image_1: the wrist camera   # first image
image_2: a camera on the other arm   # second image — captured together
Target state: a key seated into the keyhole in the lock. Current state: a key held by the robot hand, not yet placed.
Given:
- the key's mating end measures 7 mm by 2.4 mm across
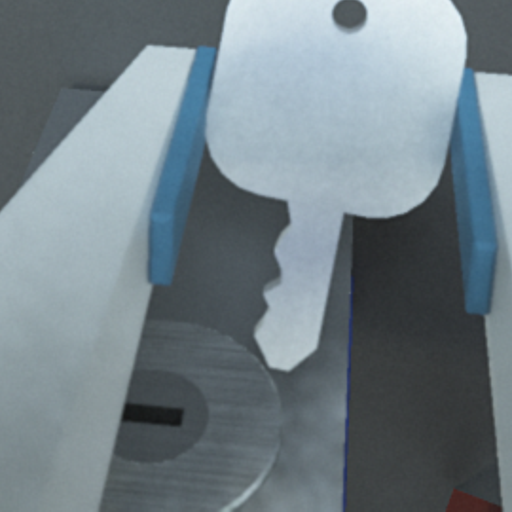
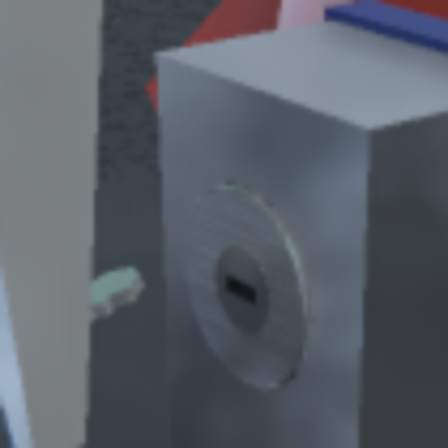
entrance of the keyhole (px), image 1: (150, 414)
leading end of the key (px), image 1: (279, 363)
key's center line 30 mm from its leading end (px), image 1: (333, 94)
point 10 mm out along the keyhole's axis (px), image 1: (151, 344)
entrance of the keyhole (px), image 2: (242, 290)
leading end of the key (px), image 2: (138, 276)
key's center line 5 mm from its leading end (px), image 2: (110, 293)
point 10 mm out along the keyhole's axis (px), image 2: (186, 306)
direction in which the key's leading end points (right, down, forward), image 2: [0.81, -0.56, 0.20]
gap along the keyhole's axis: 0.9 cm
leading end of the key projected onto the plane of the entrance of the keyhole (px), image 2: (186, 263)
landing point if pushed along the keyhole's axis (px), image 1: (275, 426)

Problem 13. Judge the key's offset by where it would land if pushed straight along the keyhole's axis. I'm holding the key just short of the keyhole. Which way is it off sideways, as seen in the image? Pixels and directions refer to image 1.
Right.

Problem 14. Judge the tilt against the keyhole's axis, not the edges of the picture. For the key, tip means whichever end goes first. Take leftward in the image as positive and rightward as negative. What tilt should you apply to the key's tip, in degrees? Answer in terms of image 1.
-9°

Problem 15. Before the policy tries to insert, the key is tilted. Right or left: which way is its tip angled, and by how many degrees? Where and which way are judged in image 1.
Left, 9 degrees

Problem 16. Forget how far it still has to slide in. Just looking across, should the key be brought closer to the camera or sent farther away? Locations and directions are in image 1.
farther away

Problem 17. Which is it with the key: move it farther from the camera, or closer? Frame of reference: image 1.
Move it farther from the camera, 1 mm.

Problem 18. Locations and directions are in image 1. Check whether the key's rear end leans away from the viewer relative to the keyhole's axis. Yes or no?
yes
